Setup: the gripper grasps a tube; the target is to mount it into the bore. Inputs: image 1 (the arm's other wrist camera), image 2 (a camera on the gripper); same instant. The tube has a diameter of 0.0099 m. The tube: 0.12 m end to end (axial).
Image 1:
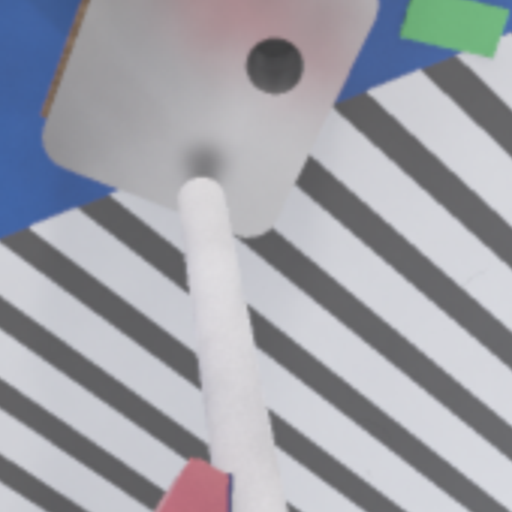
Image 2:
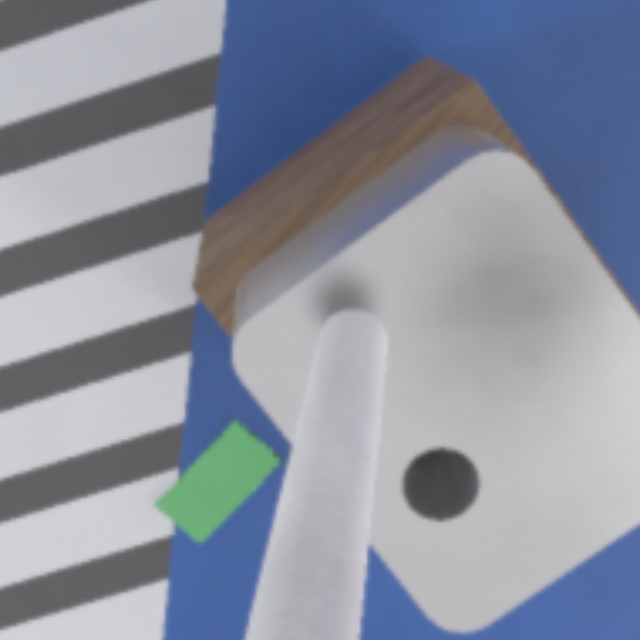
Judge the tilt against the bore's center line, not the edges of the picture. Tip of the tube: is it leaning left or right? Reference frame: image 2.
Right.
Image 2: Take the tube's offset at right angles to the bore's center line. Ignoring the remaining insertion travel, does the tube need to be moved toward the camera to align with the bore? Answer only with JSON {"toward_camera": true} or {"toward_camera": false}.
{"toward_camera": false}
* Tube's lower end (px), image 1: [201, 198]
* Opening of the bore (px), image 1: [275, 66]
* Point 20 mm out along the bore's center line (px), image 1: [275, 96]
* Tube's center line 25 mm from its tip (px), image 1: [211, 259]
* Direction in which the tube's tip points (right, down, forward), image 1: [-0.16, -0.54, 0.83]
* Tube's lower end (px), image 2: [353, 341]
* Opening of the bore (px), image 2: [440, 484]
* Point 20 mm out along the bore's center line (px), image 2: [462, 543]
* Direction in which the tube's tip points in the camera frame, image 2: [0.14, -0.27, 0.95]
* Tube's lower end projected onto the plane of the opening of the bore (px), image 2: [348, 322]
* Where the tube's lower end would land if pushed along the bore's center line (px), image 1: [203, 180]
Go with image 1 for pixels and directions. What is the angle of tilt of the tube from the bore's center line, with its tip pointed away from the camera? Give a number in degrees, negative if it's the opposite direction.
-5
